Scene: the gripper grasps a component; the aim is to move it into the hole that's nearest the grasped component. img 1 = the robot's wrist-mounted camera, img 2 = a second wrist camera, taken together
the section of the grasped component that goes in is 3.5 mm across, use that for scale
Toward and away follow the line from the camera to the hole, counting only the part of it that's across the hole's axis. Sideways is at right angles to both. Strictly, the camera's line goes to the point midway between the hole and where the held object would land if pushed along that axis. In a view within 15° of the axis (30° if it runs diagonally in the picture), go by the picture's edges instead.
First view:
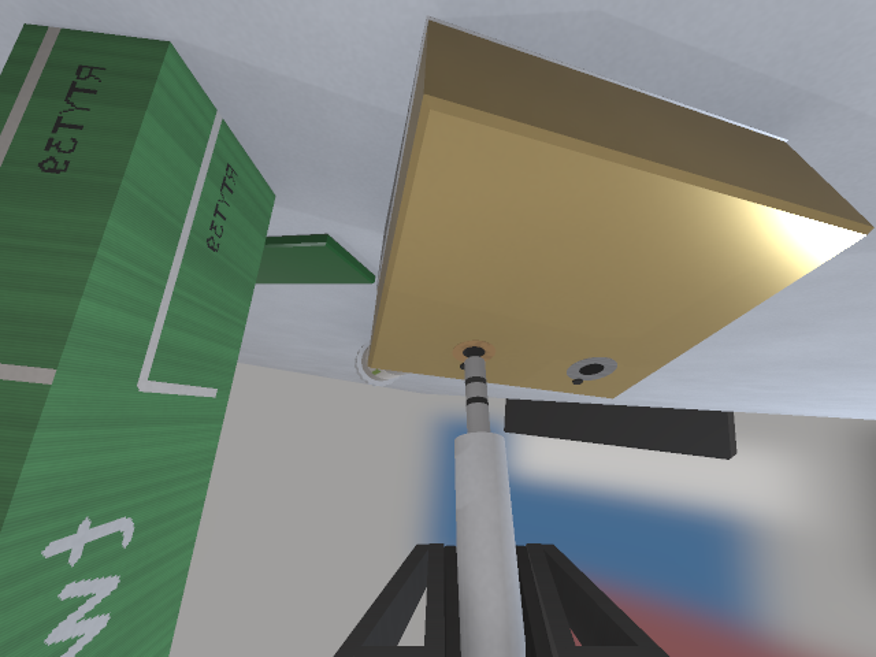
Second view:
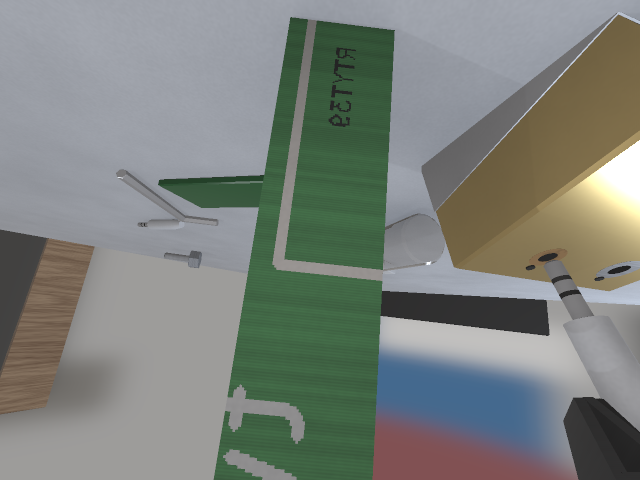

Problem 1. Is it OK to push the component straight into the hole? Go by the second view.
Yes. It's lined up and straight, so slide it straight in.
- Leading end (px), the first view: (474, 359)
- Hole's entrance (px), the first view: (473, 352)
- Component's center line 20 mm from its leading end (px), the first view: (482, 483)
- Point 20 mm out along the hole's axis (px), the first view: (480, 472)
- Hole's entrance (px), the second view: (547, 257)
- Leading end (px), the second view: (551, 262)
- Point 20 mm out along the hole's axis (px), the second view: (597, 345)
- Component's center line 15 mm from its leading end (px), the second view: (588, 326)
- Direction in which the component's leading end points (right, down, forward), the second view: [0.00, -0.82, 0.58]
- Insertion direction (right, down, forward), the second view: [0.00, -0.82, 0.58]
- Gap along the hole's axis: 0.2 cm
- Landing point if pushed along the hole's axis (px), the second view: (548, 256)
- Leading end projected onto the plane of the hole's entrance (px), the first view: (473, 351)
